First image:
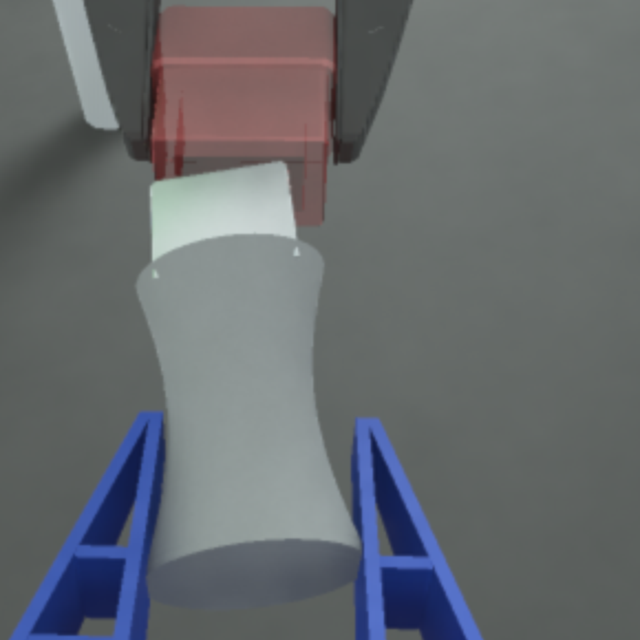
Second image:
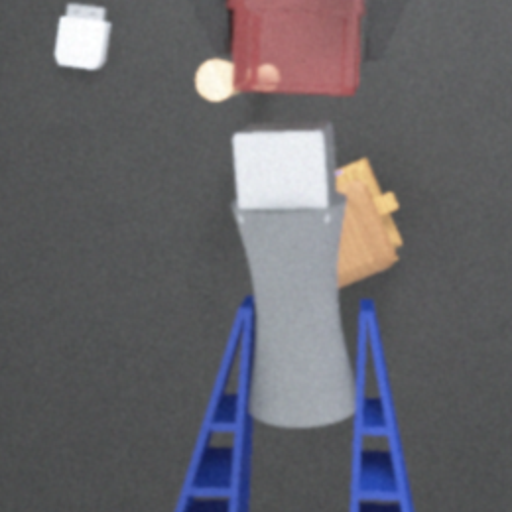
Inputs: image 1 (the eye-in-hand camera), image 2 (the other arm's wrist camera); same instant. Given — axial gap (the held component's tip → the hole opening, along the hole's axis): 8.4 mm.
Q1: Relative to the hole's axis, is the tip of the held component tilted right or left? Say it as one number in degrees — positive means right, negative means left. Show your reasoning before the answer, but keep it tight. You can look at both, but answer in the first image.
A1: Tip at [222, 197]
50 mm back along its center line: [245, 469]
If it were straight, that would be at [203, 463]
The difference has a component of 42.6 px right
At about 8.04 px/mm, that's 42.6 / 8.04 = 5.3 mm
Its tail end leans asin(5.3 / 50) = 6° that way, so its tip points left
Answer: -6

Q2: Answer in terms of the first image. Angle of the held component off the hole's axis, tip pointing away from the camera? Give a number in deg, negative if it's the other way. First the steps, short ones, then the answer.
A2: If it were straight, the held component would be seen about 39° from end-on
It's seen about 41° from end-on
Its tail end leans 41 - 39 = 2° farther from the camera, so its tip points closer to the camera
Answer: -2

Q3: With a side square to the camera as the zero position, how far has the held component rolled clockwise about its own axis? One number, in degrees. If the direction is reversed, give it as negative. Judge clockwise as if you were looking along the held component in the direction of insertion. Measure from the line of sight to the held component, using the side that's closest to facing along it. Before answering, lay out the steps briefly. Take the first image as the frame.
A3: Across its tip, its midline runs from [160, 207] to [286, 187]
Square to the camera, that would run from [159, 202] to [286, 191]
So it's rolled about 5° counterclockwise
Answer: -5

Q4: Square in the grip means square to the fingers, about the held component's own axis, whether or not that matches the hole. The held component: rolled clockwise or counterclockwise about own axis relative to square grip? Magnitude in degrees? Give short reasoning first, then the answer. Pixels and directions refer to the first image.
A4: Across its tip, its midline runs from [160, 207] to [286, 187]
Square in the fingers, that would run from [159, 200] to [286, 194]
So it's rolled about 8° counterclockwise
Answer: 8 deg counterclockwise

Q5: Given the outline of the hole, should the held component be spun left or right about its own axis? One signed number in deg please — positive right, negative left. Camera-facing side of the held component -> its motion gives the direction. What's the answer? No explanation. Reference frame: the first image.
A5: +7

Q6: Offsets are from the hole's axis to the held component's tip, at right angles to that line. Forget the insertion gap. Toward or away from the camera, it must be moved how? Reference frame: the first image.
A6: Away from the camera
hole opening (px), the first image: [240, 184]
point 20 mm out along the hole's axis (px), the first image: [234, 272]
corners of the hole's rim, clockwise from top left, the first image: [173, 156], [305, 157], [303, 211], [178, 210]
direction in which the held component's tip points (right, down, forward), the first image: [-0.07, -0.84, 0.54]
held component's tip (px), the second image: [284, 127]
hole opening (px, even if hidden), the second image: [298, 88]
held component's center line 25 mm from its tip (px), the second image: [291, 234]
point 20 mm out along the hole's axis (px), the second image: [294, 173]
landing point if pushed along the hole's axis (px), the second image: [285, 90]
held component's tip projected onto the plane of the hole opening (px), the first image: [225, 161]
